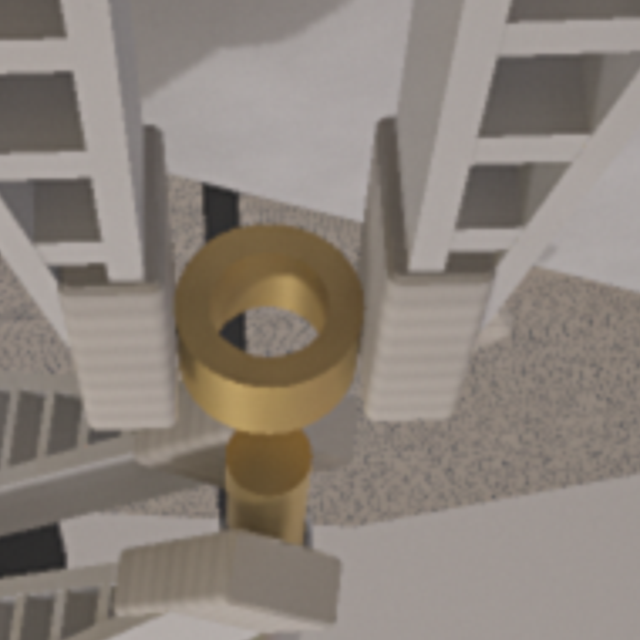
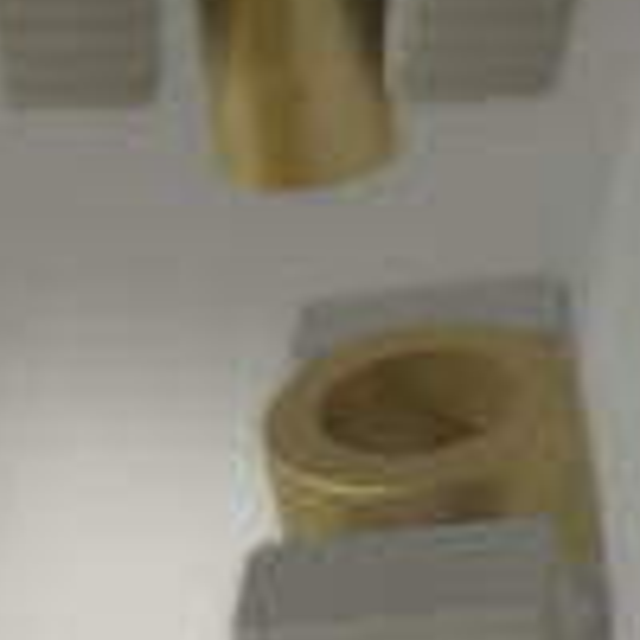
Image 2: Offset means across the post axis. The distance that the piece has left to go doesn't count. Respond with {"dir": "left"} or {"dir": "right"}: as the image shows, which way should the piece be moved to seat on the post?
{"dir": "left"}

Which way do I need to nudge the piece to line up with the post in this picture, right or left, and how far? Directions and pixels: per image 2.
Left, 4.1 mm

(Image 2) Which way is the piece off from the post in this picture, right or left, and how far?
Right, 4.1 mm

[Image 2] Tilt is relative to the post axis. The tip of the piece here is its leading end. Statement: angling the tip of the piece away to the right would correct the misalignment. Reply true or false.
true

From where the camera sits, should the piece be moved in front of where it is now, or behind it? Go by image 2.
behind

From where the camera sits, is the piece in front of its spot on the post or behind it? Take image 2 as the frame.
in front

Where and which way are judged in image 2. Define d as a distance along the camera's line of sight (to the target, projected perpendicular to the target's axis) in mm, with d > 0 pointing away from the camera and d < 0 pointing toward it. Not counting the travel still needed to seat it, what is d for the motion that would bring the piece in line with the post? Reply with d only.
0.7
